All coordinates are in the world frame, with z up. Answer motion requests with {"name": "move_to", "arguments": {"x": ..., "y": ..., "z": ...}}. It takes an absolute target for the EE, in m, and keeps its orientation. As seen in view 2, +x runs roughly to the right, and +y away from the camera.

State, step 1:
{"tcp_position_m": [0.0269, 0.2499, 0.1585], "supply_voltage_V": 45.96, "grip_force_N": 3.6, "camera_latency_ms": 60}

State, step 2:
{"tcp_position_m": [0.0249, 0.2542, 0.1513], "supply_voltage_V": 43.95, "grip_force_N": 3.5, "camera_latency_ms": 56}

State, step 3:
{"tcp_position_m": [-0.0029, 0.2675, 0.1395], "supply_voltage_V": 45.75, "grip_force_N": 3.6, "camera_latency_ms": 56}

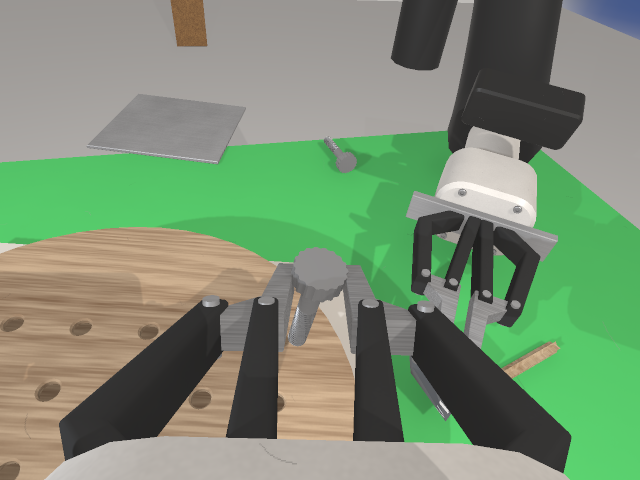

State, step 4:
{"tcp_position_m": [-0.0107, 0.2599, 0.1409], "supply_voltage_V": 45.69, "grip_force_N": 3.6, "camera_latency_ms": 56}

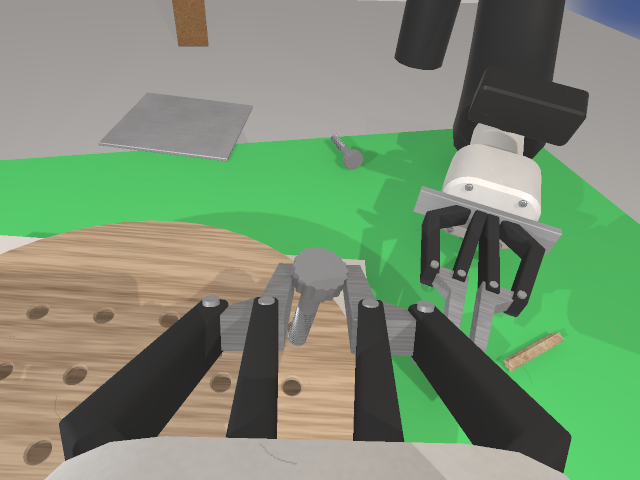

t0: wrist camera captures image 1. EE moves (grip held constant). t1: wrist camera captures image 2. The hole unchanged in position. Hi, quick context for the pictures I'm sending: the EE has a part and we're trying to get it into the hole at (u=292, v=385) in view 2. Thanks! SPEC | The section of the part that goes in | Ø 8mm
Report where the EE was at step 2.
[0.0249, 0.2542, 0.1513]

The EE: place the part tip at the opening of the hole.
{"name": "move_to", "arguments": {"x": -0.0119, "y": 0.2516, "z": 0.1160}}

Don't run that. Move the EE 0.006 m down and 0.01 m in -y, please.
{"name": "move_to", "arguments": {"x": -0.0107, "y": 0.2499, "z": 0.1349}}
